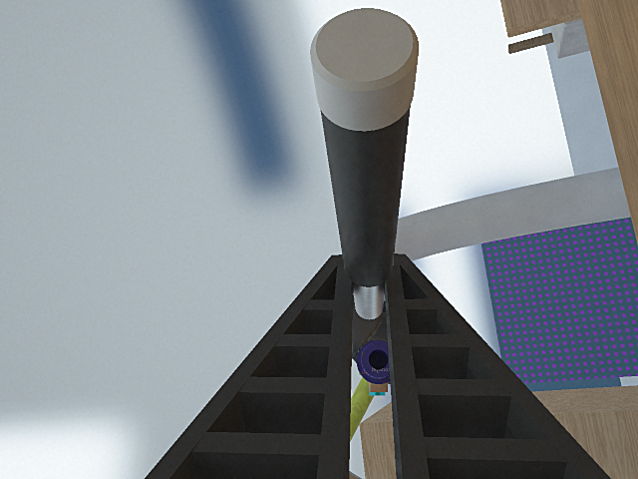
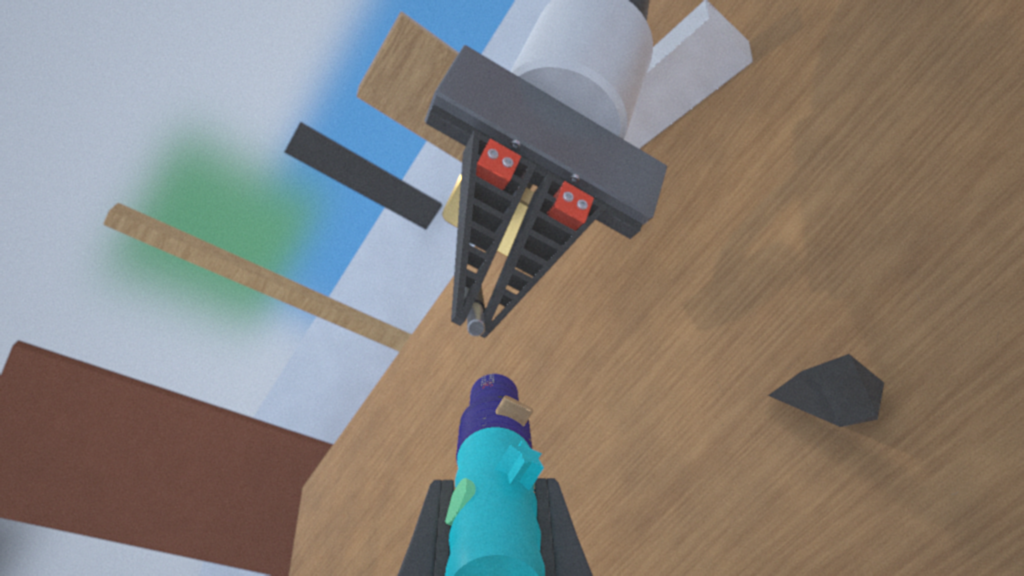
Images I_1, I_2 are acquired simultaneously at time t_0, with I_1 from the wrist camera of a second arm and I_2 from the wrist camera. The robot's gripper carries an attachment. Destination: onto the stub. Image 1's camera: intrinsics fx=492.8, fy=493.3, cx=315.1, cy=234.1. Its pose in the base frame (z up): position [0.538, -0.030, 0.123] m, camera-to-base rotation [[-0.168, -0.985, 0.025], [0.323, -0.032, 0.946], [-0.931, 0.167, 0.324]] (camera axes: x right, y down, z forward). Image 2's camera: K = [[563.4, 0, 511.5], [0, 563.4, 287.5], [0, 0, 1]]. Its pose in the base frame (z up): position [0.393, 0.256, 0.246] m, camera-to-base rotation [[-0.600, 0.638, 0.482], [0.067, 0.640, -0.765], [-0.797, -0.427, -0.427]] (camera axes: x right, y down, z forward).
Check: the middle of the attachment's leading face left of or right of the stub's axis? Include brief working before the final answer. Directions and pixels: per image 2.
Leading end at (494, 395), stub at (476, 328)
Gap along the axis ≈ 69.1 mm
Pushed straight on, it lands at (485, 328)
Its miss has a component of 8.7 px right
Scale that way ≈ 2.51 px/mm
Offset = 8.7 / 2.51 = 3.5 mm
Answer: right
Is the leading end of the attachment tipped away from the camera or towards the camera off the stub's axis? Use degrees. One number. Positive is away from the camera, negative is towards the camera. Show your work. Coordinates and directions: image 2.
If it were straight, the attachment would be seen about 22° from end-on
It's seen about 28° from end-on
Its back end leans 28 - 22 = 6° away from the camera, so its leading end points towards the camera
Answer: -6
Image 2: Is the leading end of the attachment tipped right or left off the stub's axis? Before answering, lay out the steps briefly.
Leading end at (494, 395)
50 mm back along its center line: (495, 517)
If it were straight, that would be at (508, 494)
The difference has a component of 15.6 px left
At about 5.15 px/mm, that's 15.6 / 5.15 = 3.0 mm
Its back end leans asin(3.0 / 50) = 3° that way, so its leading end points right
Answer: right
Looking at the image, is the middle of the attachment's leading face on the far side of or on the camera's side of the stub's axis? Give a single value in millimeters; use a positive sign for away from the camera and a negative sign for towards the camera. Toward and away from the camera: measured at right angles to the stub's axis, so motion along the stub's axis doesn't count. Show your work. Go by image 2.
Image 2: leading end at (494, 395), stub at (476, 328)
Image 1: leading end at (378, 359), stub at (369, 306)
Let g be the gap along the axis, d the offset away from image 2's camera, and s the offset to the right in image 2
s ≈ 3.5 mm
In image 2 it looks 19.0 mm out along the axis: 0.27 g + 0.96 d - 0.03 s = 19.0
In image 1 it looks 20.1 mm out along the axis: 0.27 g - 0.79 d + 0.54 s = 20.1
Solving: g = 68.9 mm, d = 0.5 mm
Answer: 0.5
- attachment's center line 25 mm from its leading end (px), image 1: (377, 362)
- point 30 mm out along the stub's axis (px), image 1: (369, 332)
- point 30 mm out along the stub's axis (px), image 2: (478, 351)
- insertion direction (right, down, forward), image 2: [-0.08, -0.20, 0.98]
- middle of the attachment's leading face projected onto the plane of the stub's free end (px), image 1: (381, 312)
